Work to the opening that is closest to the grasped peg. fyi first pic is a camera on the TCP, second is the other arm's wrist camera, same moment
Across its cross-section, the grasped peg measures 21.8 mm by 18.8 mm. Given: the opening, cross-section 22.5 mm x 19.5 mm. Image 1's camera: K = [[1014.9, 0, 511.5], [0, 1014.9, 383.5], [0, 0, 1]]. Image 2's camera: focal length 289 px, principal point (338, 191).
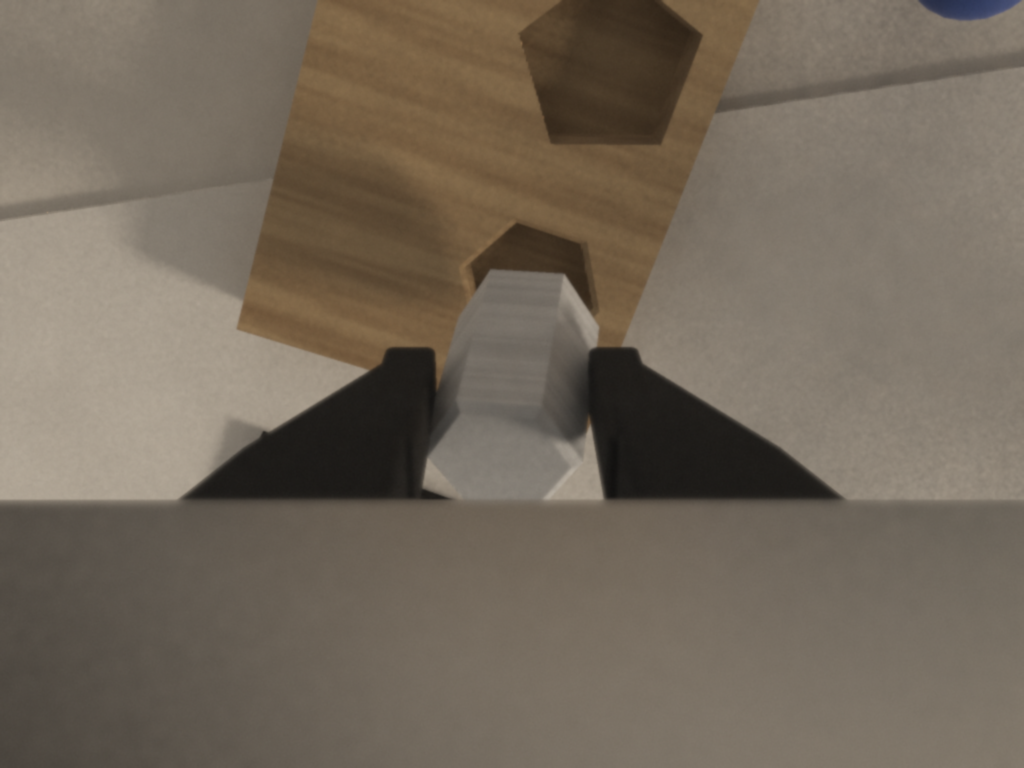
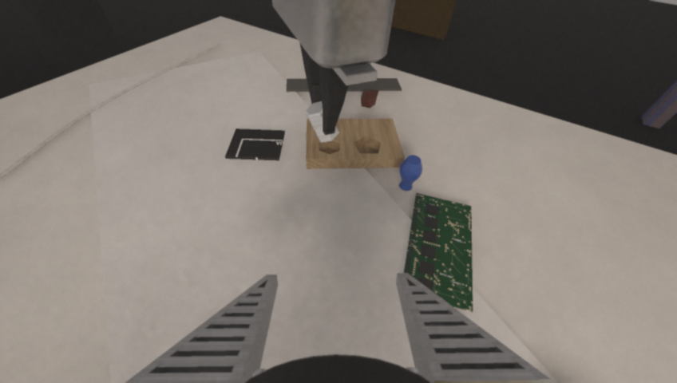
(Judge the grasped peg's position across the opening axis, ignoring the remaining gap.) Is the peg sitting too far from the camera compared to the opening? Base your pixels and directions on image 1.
Yes
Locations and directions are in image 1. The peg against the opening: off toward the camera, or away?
away
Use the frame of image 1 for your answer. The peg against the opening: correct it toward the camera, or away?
toward the camera
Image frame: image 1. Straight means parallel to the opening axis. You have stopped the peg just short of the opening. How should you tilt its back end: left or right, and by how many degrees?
Right, 9°
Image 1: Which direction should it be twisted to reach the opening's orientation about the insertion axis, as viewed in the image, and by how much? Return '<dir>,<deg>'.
clockwise,19
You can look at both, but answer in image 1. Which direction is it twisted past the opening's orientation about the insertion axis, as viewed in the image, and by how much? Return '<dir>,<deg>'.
counterclockwise,19
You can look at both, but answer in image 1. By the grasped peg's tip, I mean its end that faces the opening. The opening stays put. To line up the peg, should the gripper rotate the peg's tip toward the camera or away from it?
Rotate the tip 19° away from the camera.
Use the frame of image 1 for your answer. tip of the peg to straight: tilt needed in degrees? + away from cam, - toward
+19°
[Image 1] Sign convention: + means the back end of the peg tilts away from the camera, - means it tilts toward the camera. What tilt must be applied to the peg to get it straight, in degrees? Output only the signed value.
-19
